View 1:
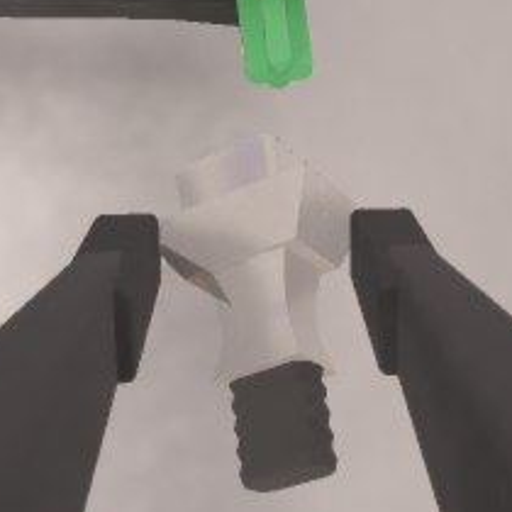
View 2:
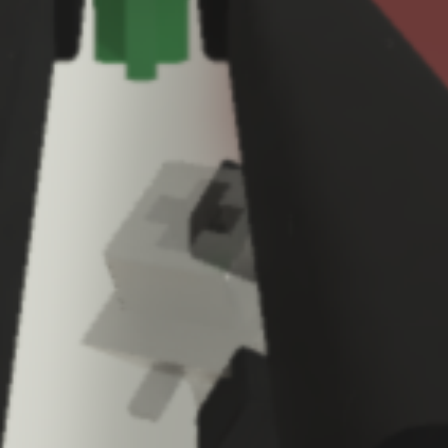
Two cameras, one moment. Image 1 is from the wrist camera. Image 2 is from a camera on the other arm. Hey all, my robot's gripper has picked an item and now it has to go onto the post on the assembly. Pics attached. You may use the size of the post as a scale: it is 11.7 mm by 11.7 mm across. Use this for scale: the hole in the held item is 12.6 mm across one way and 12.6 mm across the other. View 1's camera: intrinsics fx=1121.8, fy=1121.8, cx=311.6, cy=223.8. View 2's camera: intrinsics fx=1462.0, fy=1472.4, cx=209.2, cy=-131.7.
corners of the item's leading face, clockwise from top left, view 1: (171, 171), (268, 130), (322, 175), (231, 211)
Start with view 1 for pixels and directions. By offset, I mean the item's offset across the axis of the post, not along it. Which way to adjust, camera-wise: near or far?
Far.
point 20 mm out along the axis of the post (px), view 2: (141, 190)
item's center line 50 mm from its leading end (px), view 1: (288, 471)
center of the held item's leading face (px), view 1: (248, 173)
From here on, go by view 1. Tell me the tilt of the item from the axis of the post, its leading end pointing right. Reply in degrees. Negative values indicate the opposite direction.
-1
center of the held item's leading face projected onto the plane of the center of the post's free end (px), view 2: (196, 97)
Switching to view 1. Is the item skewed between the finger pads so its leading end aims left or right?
left
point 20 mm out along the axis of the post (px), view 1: (294, 191)
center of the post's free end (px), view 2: (141, 61)
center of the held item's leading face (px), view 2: (193, 214)
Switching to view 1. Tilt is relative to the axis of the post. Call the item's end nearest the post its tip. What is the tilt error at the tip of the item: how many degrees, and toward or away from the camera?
15° away from the camera
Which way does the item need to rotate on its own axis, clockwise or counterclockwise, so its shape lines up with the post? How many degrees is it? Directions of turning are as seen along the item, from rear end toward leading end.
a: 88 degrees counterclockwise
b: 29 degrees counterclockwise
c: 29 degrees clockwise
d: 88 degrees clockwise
c
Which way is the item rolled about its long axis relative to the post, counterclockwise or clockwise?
counterclockwise
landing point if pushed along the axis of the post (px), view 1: (236, 71)
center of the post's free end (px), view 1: (280, 80)
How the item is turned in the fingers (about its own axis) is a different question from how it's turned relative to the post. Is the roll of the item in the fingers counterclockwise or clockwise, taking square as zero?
counterclockwise
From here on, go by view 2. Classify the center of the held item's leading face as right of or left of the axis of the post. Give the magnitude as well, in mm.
right, 6.7 mm
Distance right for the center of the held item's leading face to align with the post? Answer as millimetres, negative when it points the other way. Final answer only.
-6.7
